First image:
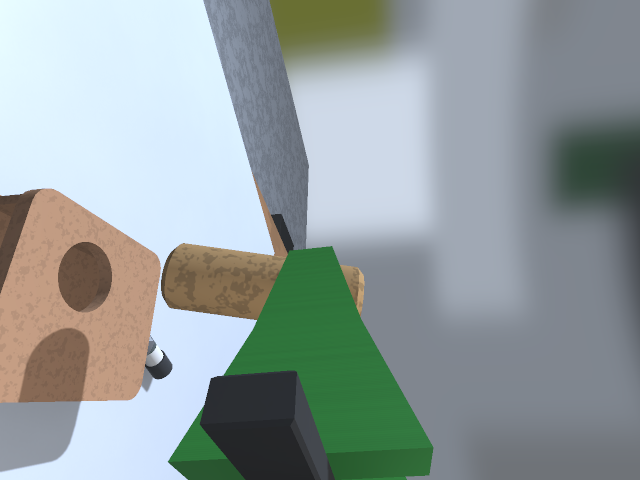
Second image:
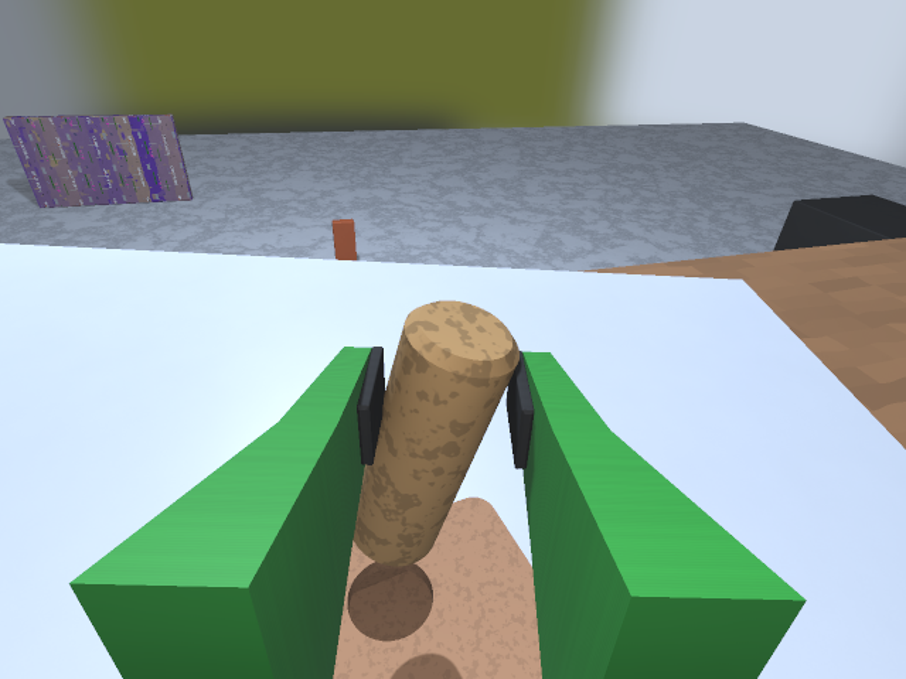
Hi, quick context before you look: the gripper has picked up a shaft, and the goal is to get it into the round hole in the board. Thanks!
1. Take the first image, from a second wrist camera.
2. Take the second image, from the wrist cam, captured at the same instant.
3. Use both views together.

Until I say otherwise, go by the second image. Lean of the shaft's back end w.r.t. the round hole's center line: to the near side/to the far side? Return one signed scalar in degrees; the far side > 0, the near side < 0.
-4
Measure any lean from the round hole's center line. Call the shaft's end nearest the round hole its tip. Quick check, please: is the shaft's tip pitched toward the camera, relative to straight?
No
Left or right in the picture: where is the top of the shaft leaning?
Right
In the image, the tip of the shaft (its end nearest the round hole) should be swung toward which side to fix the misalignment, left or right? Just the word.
right
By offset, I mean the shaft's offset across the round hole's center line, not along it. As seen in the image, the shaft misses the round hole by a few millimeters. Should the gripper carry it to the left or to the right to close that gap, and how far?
To the left, 1 mm
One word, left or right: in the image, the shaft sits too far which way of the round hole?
right
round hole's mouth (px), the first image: (87, 276)
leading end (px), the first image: (172, 274)
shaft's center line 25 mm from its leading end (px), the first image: (250, 285)
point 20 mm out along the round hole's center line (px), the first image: (144, 273)
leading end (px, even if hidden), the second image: (392, 529)
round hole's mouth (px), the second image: (390, 596)
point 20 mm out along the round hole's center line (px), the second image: (388, 551)
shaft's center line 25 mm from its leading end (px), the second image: (417, 460)
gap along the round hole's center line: 29 mm
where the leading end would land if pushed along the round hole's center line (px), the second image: (395, 597)
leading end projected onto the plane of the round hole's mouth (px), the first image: (89, 279)
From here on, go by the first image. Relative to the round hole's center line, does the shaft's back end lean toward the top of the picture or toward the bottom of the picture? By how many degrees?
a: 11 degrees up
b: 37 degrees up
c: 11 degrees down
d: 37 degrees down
c
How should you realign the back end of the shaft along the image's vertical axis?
Tilt it up
